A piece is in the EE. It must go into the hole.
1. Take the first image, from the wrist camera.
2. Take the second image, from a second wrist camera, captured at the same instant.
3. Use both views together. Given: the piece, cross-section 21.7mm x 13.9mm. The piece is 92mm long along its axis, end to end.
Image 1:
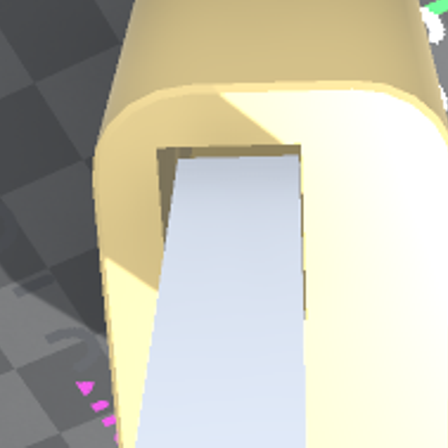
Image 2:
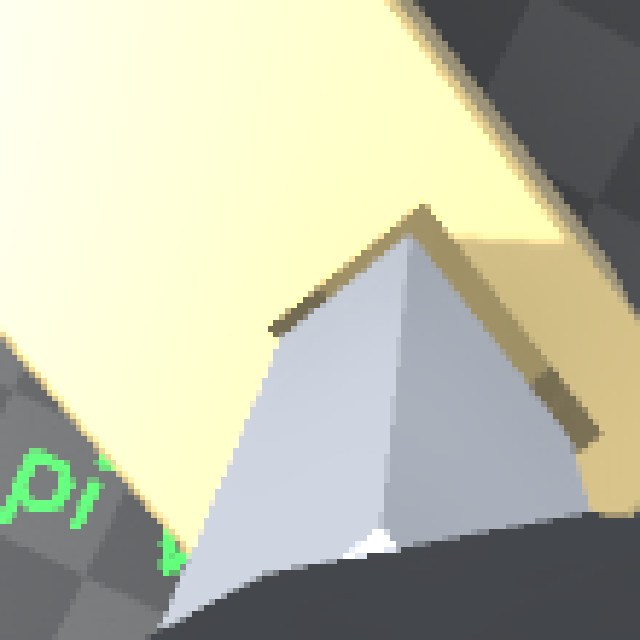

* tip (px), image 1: [242, 237]
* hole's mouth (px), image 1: [233, 236]
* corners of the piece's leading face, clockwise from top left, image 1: [178, 158], [299, 155], [304, 311], [188, 314]
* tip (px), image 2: [426, 389]
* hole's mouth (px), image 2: [436, 381]
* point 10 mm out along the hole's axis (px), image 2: [436, 406]
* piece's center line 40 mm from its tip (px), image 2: [422, 510]
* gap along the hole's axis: 0.2 mm
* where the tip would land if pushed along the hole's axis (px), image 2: [426, 388]
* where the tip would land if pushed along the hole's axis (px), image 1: [242, 236]

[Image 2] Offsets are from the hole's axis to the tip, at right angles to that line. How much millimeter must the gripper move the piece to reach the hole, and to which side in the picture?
0.9 mm to the right
